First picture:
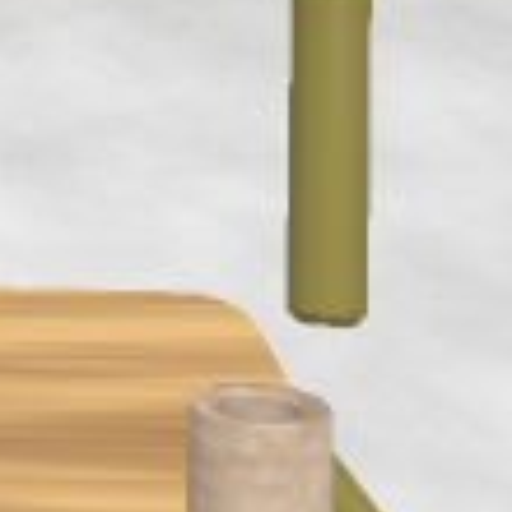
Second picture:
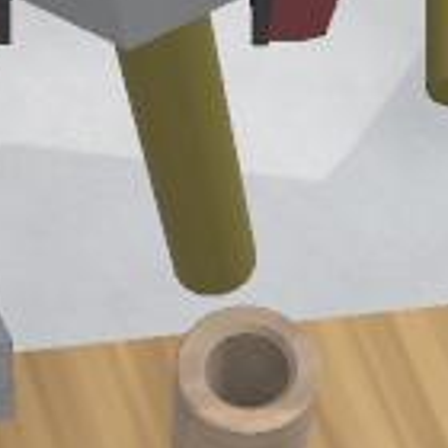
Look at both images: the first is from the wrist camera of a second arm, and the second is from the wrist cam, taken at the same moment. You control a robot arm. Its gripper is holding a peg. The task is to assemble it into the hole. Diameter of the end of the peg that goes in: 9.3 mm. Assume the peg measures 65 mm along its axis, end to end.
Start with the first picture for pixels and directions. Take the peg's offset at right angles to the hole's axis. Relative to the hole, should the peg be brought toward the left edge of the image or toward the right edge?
It should be brought toward the left edge.

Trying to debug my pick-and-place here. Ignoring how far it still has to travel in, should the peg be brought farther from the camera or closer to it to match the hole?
Closer

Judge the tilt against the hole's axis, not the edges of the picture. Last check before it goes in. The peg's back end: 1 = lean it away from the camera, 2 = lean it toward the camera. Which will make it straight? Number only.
2

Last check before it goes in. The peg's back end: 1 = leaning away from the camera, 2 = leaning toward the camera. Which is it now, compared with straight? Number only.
1
